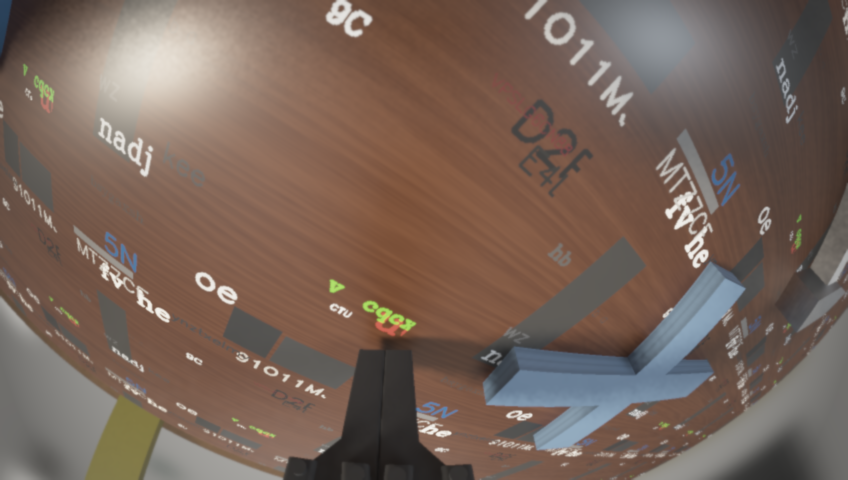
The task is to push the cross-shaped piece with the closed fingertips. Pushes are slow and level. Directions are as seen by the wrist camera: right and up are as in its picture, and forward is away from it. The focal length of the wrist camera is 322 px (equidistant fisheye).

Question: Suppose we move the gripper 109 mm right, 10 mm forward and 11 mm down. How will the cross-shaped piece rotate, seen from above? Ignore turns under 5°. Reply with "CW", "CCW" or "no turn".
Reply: CW

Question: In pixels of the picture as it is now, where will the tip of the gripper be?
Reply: [638, 359]

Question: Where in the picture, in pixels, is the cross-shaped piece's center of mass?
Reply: [629, 382]
